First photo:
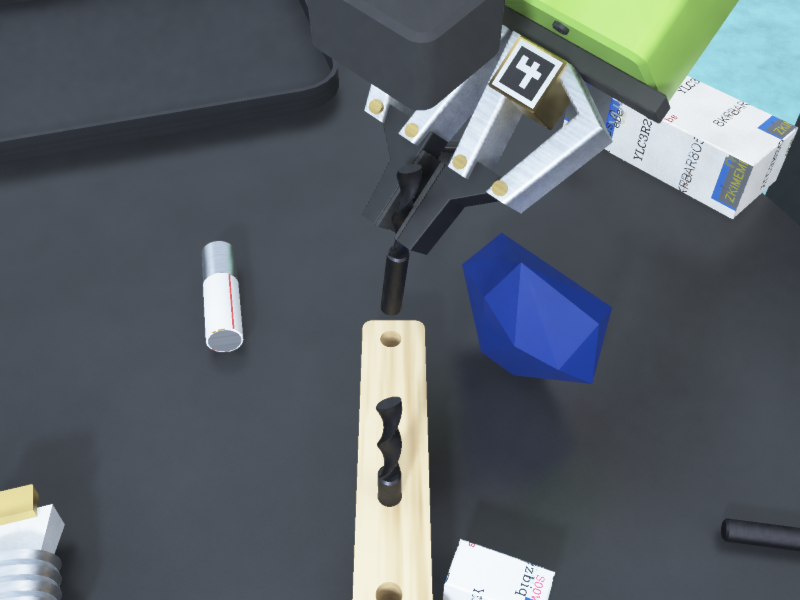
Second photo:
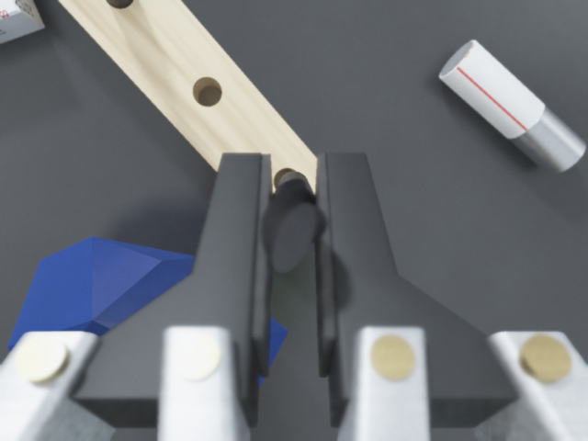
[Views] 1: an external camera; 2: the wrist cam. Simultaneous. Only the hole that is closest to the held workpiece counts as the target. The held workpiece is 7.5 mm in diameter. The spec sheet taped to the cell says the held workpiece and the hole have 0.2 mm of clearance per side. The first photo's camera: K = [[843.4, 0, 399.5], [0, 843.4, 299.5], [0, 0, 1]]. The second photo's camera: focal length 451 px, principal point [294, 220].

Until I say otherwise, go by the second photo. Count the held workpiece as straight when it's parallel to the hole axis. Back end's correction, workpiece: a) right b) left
a
